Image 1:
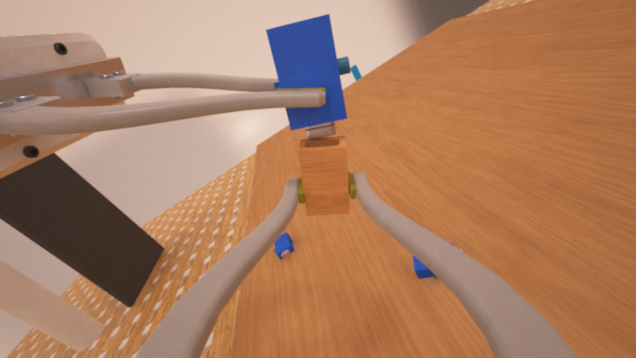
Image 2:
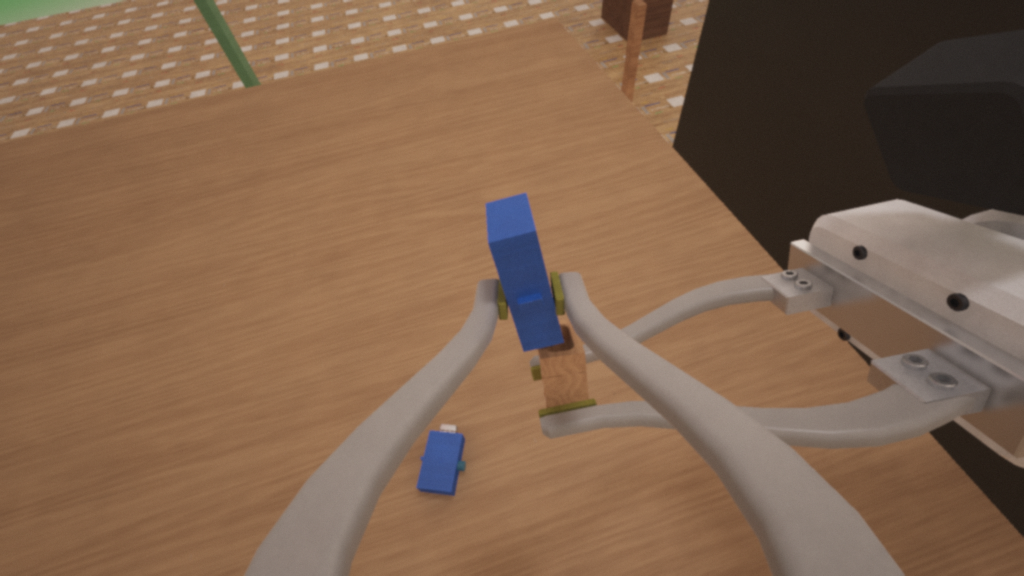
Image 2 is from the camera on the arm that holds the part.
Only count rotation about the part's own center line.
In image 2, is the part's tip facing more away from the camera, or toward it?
Away

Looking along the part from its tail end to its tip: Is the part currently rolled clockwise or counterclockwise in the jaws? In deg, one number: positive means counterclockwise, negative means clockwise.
+4

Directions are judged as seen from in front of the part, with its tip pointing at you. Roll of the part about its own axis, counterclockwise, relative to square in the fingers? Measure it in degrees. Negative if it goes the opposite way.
-4
